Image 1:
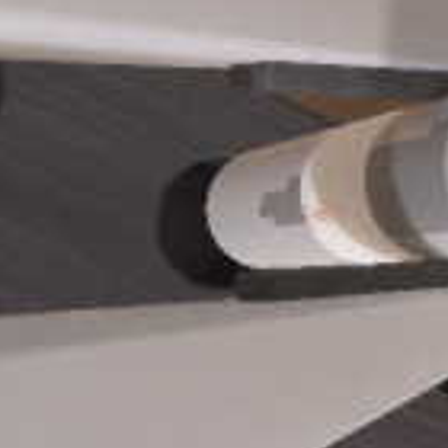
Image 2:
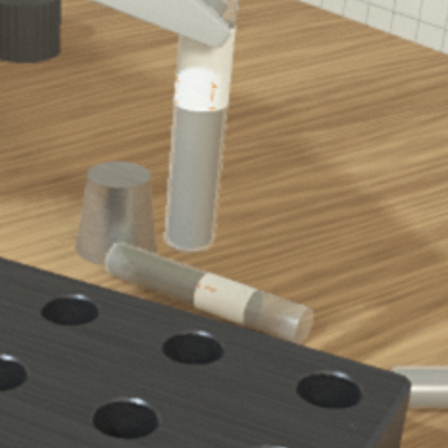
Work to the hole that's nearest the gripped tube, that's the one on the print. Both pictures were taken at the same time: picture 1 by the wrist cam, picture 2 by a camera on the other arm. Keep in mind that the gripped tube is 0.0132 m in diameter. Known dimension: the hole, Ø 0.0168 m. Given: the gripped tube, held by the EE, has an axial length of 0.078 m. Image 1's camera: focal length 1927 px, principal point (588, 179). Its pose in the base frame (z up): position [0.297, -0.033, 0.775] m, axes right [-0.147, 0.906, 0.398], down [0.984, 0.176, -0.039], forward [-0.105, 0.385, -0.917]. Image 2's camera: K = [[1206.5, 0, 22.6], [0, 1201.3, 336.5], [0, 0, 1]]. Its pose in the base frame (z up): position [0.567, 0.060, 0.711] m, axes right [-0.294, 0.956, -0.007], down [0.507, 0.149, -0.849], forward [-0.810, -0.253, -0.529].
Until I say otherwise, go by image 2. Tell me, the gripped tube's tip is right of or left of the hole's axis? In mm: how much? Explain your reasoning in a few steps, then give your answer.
Leading end at (189, 242), hole at (192, 347)
Gap along the axis ≈ 32.0 mm
Pushed straight in, it lands at (181, 344)
Its miss has a component of 11.3 px left
Scale that way ≈ 3.64 px/mm
Offset = 11.3 / 3.64 = 3.1 mm
Answer: left, 3.1 mm
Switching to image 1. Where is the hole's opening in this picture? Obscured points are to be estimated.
(226, 222)
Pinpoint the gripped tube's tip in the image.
(263, 209)
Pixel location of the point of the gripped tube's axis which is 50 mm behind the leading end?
(407, 186)
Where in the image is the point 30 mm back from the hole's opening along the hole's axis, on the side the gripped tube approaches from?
(285, 217)
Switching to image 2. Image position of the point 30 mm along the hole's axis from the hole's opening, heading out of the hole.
(200, 251)
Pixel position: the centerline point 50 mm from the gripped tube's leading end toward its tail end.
(204, 58)
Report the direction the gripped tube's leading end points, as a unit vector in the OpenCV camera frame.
[0.00, 0.86, 0.52]
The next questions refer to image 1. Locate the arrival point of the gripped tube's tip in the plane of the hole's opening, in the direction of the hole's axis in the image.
(202, 215)
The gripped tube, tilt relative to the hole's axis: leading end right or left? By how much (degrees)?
left, 1 deg
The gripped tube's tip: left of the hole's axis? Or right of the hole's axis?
left
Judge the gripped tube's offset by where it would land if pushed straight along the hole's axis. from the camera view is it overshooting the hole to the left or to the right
to the left
